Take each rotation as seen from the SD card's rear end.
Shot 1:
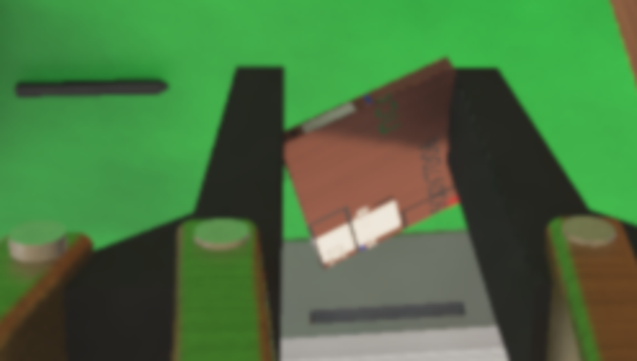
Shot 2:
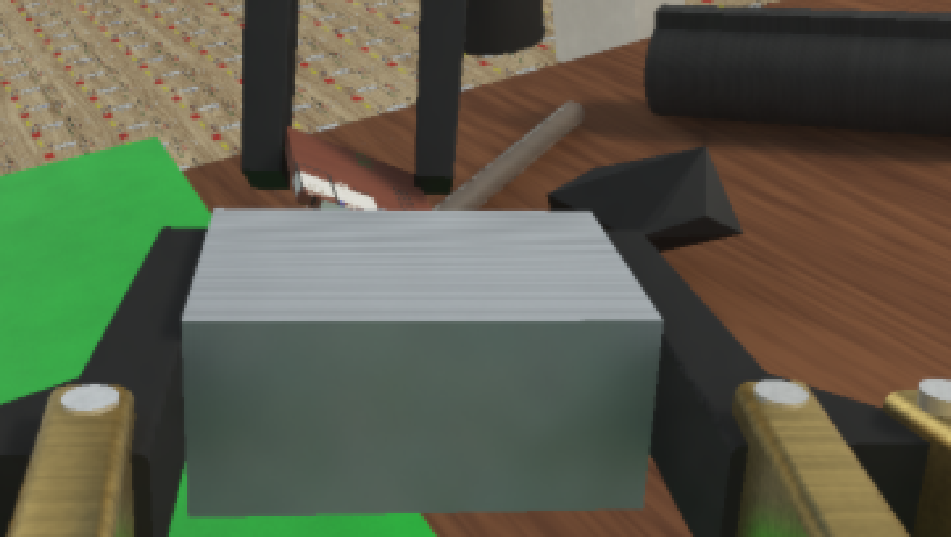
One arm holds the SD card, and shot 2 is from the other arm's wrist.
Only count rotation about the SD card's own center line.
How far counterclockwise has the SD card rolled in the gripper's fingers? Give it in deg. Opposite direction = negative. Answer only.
23

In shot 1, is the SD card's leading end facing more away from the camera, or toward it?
away

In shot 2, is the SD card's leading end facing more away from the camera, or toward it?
toward
